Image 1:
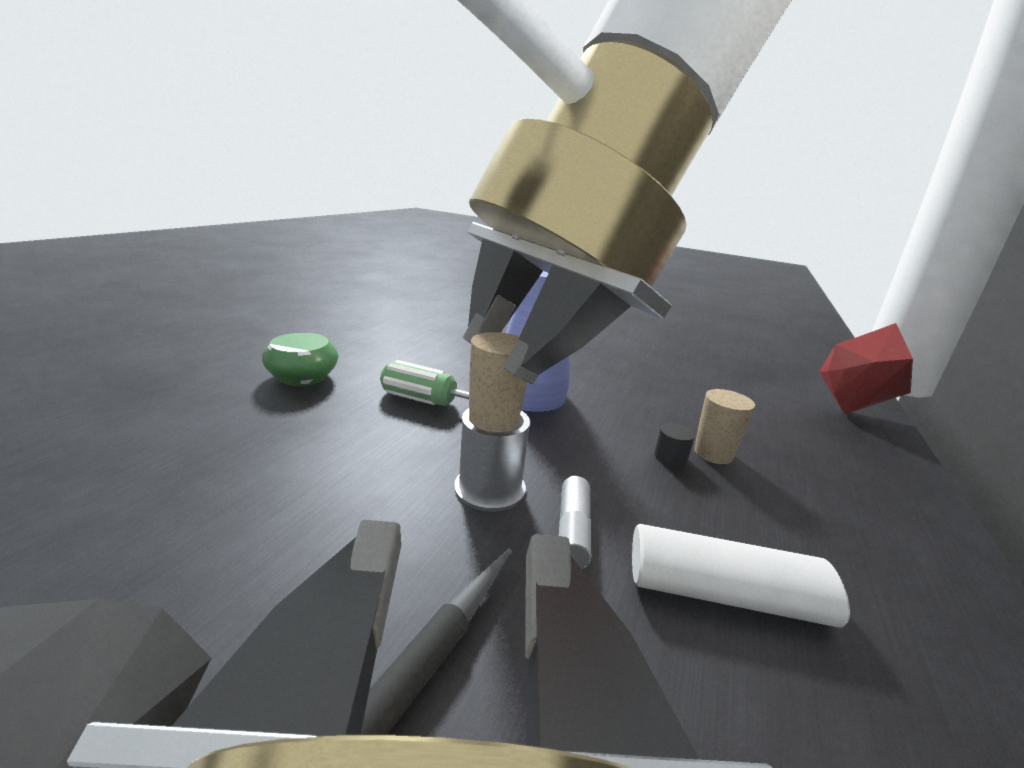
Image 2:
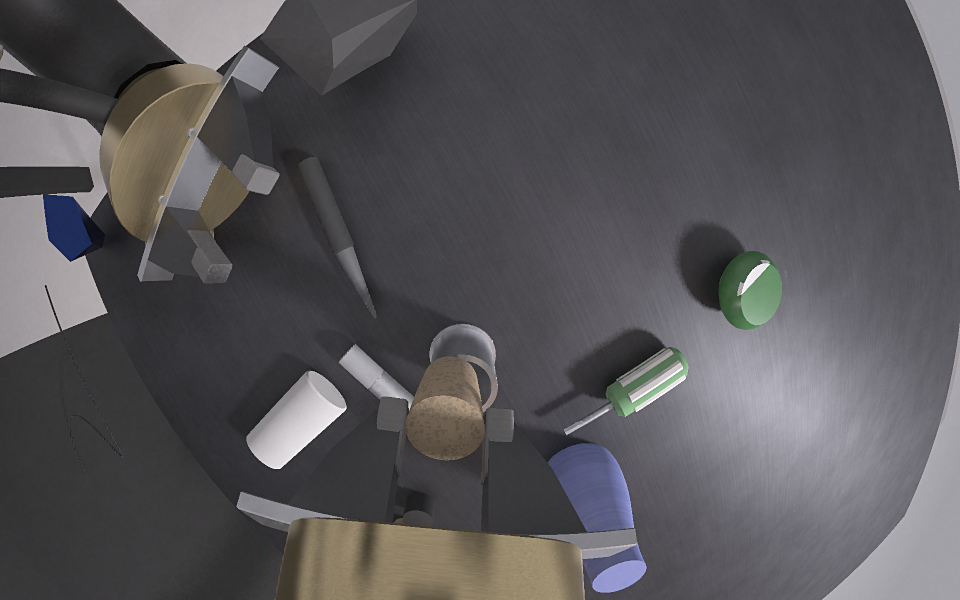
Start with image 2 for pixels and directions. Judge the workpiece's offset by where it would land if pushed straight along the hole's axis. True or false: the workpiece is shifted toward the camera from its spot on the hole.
True
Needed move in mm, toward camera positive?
-5 mm
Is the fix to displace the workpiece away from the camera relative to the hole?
Yes
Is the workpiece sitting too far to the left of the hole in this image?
Yes
